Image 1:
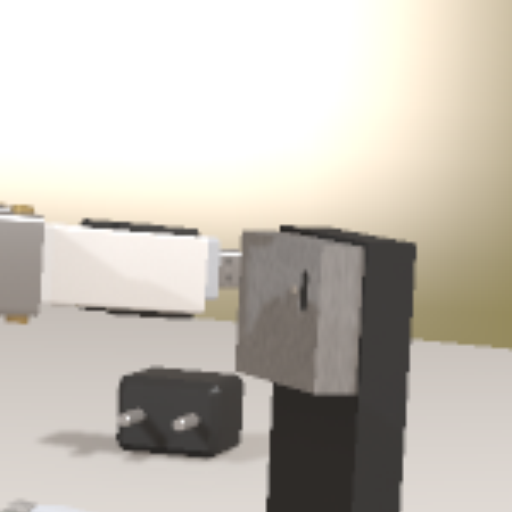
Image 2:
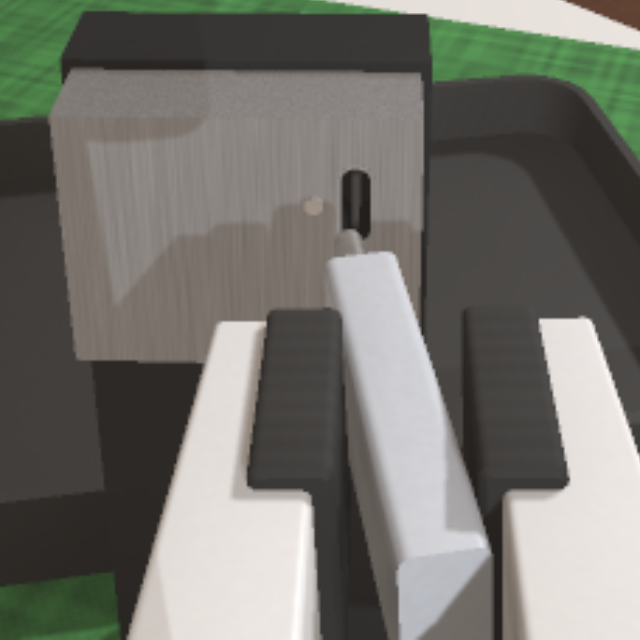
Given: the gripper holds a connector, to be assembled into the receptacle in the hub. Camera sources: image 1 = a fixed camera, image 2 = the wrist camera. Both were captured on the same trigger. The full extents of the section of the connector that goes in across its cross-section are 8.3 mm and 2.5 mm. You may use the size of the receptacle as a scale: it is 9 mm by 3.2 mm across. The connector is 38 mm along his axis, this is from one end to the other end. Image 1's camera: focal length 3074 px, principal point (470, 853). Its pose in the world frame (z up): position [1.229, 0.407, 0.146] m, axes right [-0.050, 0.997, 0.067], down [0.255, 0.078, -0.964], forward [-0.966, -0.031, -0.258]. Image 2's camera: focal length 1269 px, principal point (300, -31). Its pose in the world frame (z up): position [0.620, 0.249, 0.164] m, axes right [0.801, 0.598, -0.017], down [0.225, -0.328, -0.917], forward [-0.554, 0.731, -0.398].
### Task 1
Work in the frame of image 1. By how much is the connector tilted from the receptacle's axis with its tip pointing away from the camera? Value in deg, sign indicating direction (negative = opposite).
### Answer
10

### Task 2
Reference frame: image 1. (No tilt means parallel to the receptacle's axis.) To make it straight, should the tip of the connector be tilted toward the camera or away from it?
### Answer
The tip should be tilted 10° toward the camera.
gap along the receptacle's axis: 16.2 mm
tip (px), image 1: (237, 269)
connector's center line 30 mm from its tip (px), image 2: (418, 522)
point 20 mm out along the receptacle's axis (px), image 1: (221, 289)
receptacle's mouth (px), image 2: (355, 205)

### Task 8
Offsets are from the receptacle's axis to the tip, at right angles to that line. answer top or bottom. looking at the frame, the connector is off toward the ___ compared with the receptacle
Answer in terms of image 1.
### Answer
top

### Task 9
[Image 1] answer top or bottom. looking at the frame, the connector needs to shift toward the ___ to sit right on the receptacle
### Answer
bottom
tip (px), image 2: (348, 266)
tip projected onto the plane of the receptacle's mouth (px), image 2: (351, 169)
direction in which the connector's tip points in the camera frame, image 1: [0.75, -0.11, 0.65]

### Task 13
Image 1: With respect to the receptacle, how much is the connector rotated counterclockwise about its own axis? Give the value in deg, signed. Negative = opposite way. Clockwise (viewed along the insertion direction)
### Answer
2
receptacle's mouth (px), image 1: (304, 291)
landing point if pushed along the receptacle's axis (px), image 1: (304, 270)
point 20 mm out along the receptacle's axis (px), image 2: (352, 331)
